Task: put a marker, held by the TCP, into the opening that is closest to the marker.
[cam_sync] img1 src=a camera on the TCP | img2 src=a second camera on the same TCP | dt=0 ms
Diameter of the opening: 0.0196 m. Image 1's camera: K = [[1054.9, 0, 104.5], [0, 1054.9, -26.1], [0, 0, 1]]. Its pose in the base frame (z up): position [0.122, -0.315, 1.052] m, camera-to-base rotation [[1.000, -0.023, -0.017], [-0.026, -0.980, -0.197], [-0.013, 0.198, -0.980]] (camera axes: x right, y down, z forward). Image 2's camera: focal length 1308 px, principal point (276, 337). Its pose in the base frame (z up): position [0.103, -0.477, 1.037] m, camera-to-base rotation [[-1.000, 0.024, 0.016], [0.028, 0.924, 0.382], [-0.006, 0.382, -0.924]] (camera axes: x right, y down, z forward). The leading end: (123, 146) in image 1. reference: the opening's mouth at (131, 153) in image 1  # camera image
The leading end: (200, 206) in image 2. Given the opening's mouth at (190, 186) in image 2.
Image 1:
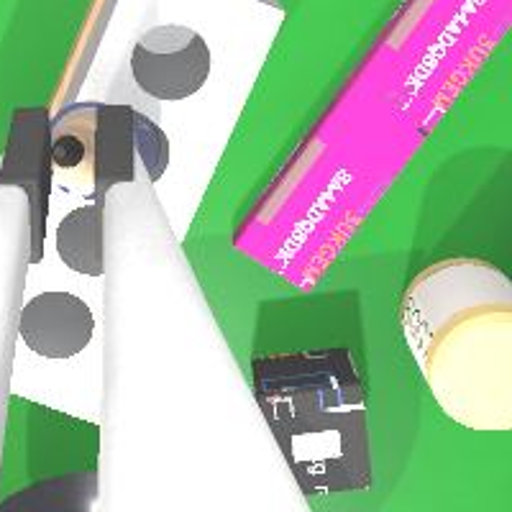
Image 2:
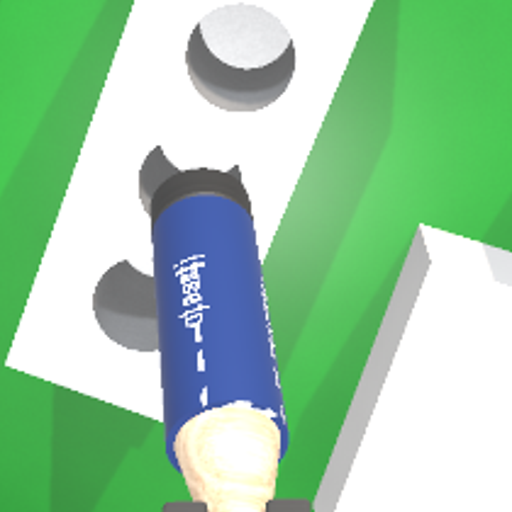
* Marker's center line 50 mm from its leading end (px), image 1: (95, 149)
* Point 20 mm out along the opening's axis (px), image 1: (132, 184)
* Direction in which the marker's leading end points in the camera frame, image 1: [0.13, 0.15, 0.98]
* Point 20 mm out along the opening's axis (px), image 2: (182, 218)
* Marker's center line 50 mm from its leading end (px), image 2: (222, 398)
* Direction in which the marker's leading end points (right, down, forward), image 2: [-0.11, -0.67, 0.73]
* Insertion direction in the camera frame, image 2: [0.01, -0.38, 0.92]
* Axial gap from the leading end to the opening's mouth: 3.1 mm
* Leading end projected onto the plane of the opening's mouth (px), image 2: (201, 201)
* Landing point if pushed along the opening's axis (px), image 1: (123, 142)

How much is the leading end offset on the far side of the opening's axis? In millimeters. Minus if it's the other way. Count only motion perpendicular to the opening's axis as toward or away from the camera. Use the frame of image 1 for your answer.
-2.9

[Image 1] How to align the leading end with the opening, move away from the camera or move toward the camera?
Away

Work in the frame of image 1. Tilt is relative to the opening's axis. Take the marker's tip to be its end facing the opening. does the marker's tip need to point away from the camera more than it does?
no

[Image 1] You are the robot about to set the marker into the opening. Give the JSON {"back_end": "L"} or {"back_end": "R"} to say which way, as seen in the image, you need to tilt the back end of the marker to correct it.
{"back_end": "R"}

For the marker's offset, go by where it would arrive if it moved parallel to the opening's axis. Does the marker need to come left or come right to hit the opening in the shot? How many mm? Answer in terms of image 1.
Right, 1.9 mm

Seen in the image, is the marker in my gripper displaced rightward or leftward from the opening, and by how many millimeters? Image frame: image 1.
Leftward, 1.9 mm
